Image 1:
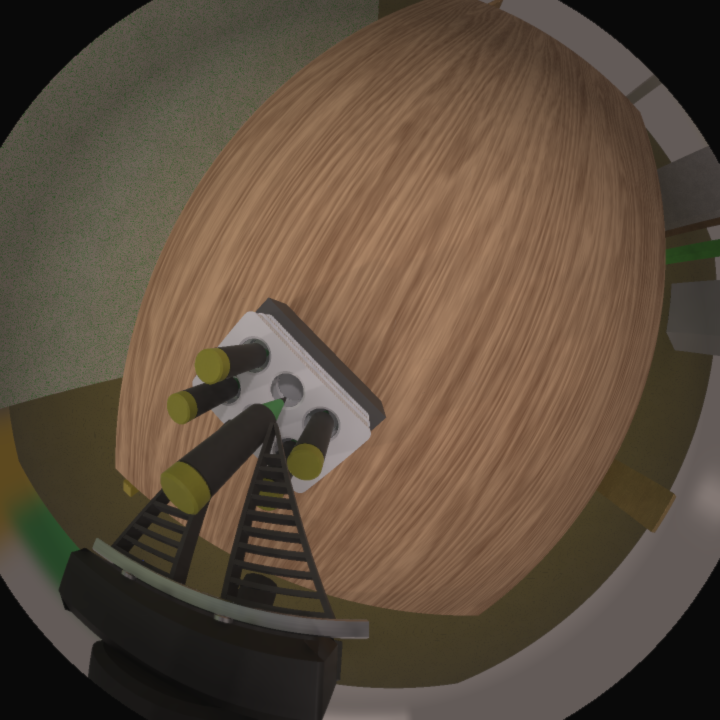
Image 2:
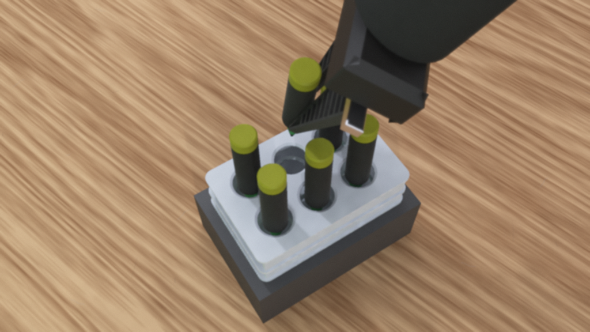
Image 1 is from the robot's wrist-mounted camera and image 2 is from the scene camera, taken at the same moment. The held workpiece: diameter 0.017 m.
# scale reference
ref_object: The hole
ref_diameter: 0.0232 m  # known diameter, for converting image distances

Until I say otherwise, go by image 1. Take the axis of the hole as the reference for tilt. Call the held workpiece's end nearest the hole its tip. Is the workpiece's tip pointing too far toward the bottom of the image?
No

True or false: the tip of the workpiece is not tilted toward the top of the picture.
False

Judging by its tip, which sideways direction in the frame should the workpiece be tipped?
Left

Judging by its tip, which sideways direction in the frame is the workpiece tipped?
Right

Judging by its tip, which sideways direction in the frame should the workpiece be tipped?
Left

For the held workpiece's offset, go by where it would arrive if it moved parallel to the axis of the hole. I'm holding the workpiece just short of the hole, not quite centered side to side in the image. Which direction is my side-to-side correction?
Leftward.

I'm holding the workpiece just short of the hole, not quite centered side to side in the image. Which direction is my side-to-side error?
Rightward.

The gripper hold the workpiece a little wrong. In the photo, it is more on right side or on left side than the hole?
Right side
